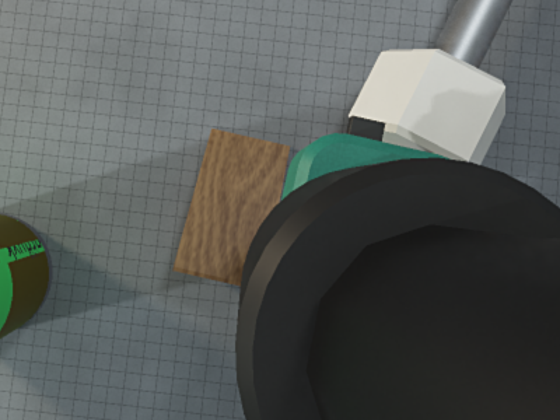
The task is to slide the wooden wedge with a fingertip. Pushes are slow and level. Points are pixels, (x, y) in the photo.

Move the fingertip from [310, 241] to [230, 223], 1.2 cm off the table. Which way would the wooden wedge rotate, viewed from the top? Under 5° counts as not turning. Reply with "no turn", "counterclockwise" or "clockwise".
no turn
